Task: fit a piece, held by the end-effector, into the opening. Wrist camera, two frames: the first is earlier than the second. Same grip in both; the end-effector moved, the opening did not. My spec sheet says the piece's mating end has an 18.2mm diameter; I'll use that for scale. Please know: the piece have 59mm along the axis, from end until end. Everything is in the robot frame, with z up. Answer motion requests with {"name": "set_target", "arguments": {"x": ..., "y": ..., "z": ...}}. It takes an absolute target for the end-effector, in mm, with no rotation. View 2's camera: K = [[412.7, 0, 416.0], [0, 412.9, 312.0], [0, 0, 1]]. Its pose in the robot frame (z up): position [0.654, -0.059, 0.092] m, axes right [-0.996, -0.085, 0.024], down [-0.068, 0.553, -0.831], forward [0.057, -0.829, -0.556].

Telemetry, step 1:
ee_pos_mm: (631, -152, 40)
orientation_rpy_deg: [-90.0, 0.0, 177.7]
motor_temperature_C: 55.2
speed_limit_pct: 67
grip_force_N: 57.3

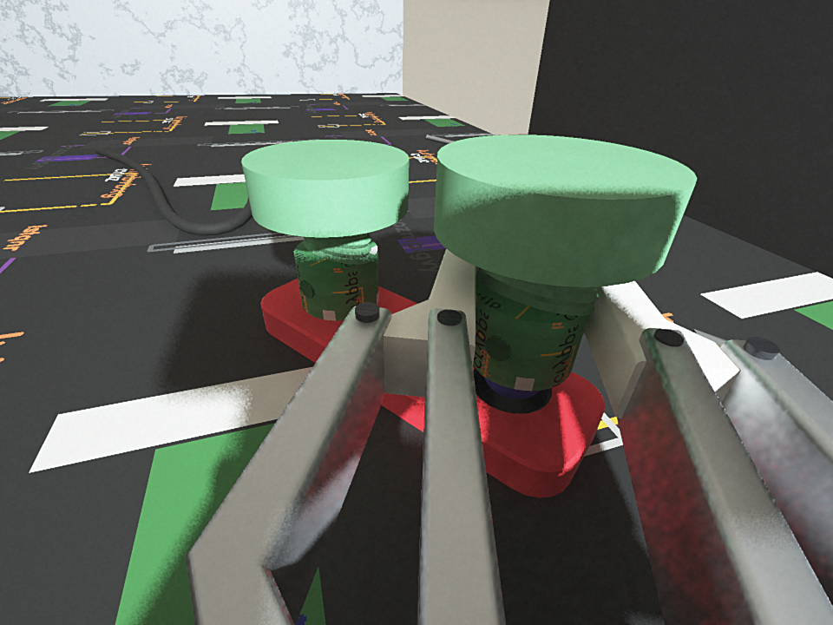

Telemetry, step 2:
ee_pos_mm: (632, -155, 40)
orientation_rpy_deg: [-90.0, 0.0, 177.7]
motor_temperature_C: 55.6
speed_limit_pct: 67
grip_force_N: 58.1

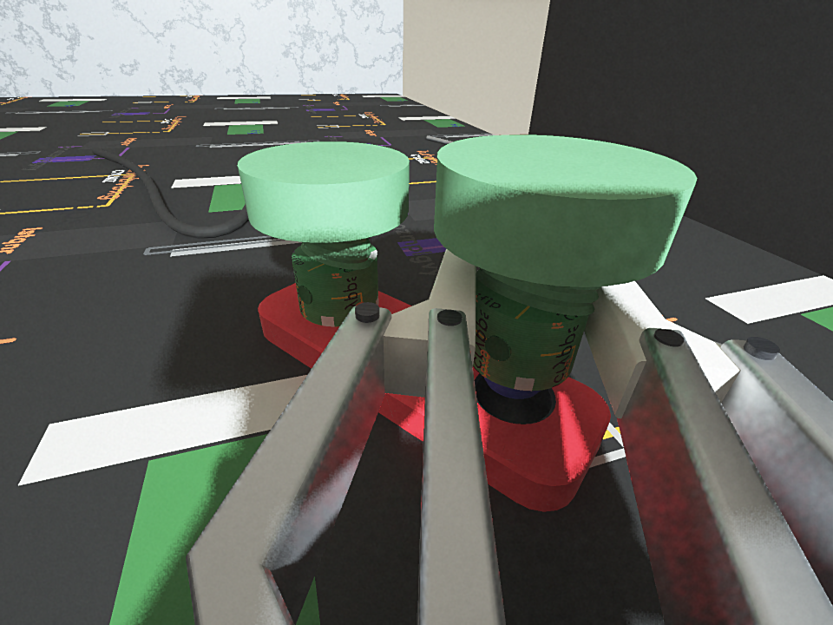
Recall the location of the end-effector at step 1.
(631, -152, 40)
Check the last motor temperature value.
55.6 C
